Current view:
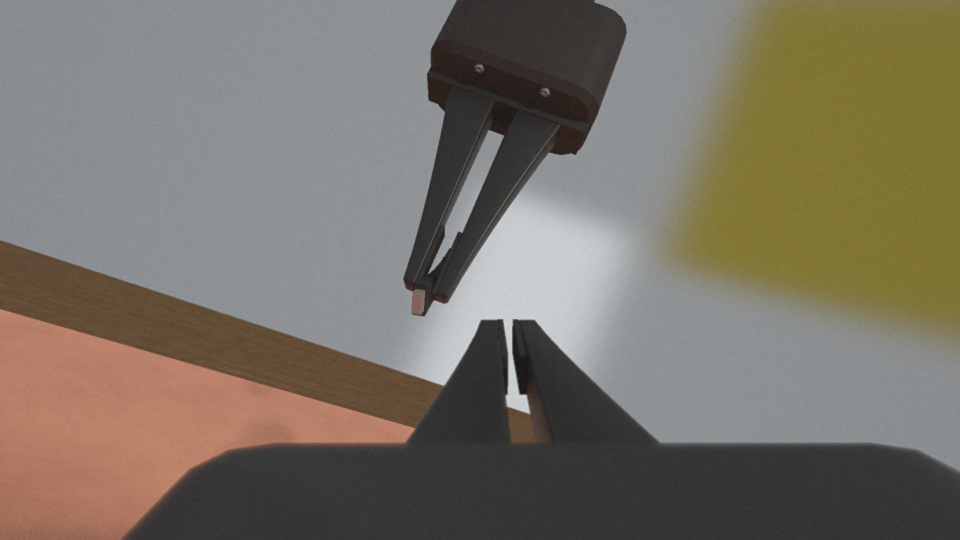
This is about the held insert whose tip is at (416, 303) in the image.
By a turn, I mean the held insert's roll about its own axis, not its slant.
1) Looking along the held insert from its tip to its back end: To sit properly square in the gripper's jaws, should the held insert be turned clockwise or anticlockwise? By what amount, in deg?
Clockwise, 14 deg

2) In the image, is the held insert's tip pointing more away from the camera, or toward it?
Toward
